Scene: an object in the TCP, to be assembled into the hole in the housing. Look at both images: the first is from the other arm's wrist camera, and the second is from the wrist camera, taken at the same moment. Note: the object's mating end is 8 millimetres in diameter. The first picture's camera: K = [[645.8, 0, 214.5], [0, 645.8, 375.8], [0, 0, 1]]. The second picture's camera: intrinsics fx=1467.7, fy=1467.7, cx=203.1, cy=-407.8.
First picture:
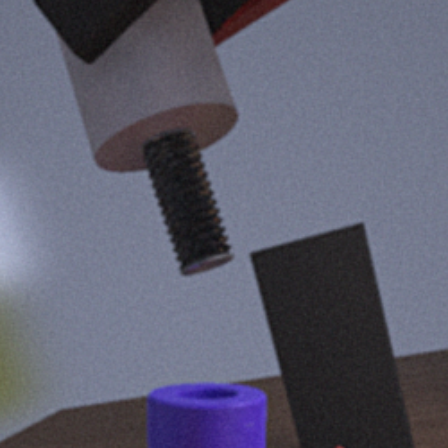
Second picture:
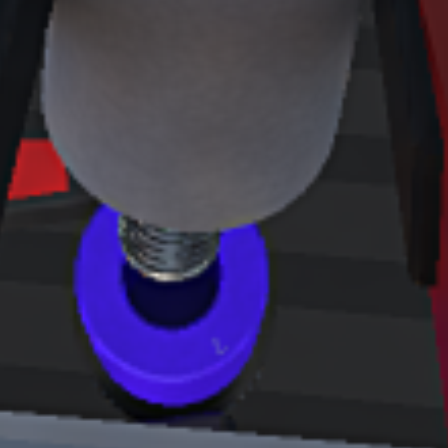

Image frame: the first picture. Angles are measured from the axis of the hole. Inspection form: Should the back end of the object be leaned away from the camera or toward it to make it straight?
The back end should be leaned 8° toward the camera.

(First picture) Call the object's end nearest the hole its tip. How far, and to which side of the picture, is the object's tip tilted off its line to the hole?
18° to the right

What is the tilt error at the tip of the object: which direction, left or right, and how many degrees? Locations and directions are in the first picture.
Right, 18°
